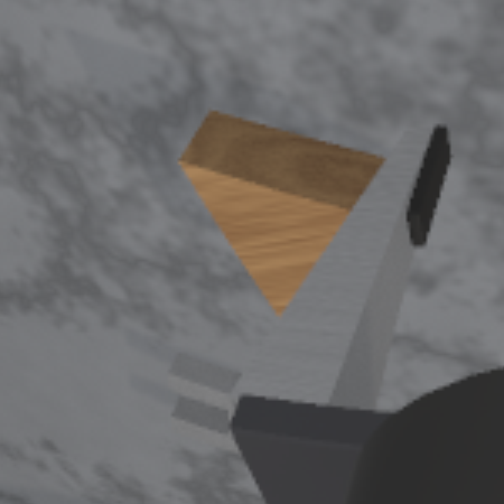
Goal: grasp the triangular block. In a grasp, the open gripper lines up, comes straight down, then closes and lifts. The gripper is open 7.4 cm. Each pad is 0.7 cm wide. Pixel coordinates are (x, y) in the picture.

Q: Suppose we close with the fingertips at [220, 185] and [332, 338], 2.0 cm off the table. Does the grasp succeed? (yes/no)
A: no
